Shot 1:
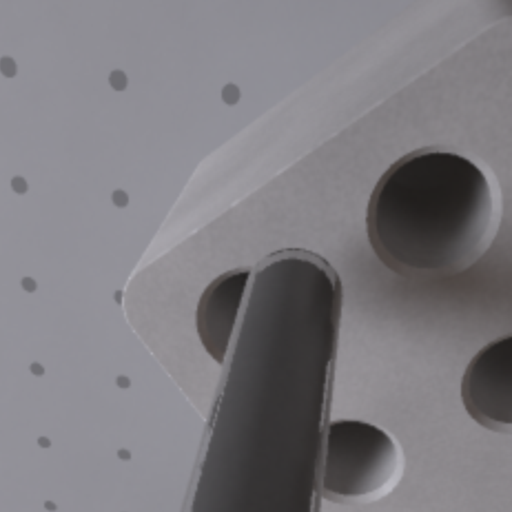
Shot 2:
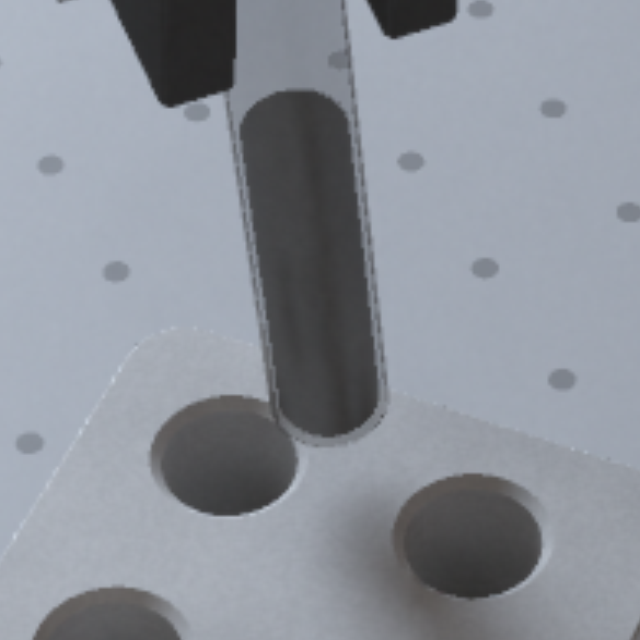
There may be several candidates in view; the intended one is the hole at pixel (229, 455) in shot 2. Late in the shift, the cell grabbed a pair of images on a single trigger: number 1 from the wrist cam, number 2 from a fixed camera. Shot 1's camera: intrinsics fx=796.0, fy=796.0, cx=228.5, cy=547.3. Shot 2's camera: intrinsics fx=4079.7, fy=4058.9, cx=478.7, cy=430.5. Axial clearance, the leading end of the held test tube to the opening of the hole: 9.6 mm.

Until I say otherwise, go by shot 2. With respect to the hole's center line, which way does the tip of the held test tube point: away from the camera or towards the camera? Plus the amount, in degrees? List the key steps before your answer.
Tip at (330, 405)
50 mm back along its center line: (290, 98)
If it were straight, that would be at (315, 85)
The difference has a component of 10.6 px towards the camera
At about 7.2 px/mm, that's 10.6 / 7.2 = 1.5 mm
Its rear end leans asin(1.5 / 50) = 2° that way, so its tip points away from the camera
=> 2 deg away
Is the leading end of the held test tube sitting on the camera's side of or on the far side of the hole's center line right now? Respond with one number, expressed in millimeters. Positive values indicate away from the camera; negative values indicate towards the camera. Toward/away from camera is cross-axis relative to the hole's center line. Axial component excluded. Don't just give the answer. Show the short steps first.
Shot 2: tip at (330, 405), hole at (229, 455)
Shot 1: tip at (294, 292), hole at (253, 323)
Let g be the gap along the axis, d the offset away from shot 2's camera, and s the offset to the right in shot 2
s ≈ 11.4 mm
In shot 2 it looks 4.7 mm out along the axis: 0.63 g + 0.78 d - 0.02 s = 4.7
In shot 1 it looks 4.1 mm across the axis (right is positive): -0.98 d + 0.22 s = 4.1
Solving: g = 9.8 mm, d = -1.6 mm
=> -1.6
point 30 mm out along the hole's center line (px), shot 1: (221, 431)
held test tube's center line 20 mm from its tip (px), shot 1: (278, 373)
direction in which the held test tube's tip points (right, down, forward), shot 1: [0.15, -0.69, 0.70]
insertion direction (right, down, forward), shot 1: [0.15, -0.65, 0.74]
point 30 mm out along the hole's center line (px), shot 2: (215, 277)
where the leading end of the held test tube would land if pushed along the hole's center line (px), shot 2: (332, 460)
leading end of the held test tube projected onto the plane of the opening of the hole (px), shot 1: (300, 264)
